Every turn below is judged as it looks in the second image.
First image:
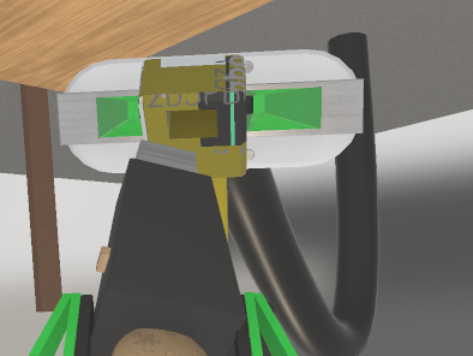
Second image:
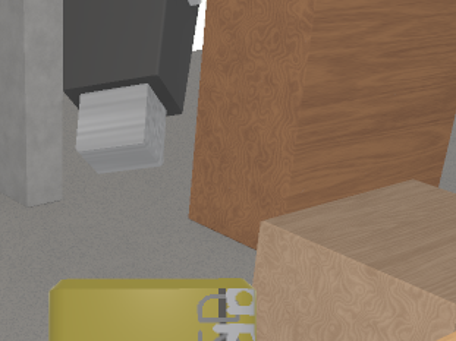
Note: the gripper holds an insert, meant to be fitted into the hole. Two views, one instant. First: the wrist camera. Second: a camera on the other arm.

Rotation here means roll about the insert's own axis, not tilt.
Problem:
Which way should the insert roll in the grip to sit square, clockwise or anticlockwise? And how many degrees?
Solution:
16 deg clockwise
